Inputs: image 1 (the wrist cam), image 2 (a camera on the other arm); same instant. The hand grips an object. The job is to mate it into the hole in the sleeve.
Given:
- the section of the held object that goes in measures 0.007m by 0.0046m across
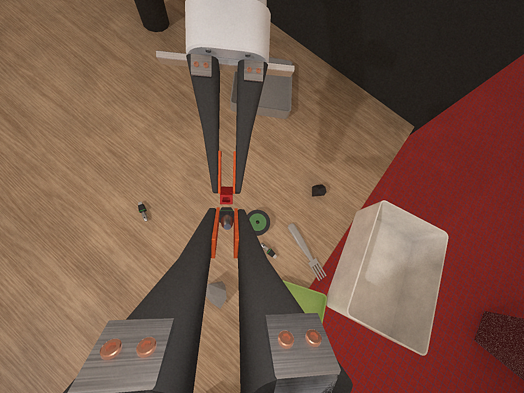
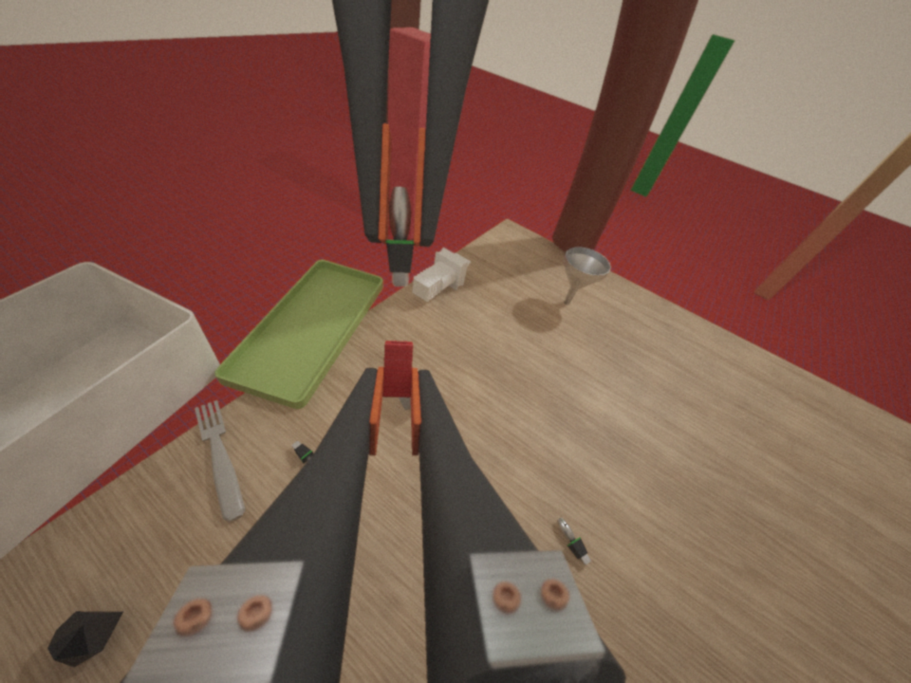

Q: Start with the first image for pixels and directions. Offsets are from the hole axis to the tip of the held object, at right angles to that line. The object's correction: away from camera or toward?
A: Away from the camera.
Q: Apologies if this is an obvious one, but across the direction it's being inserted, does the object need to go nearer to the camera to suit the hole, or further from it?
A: further
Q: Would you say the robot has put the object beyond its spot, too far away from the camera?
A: No
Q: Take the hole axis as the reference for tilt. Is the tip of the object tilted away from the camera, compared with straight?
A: Yes
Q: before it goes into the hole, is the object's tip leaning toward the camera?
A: no
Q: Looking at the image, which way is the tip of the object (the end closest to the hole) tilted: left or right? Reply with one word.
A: left
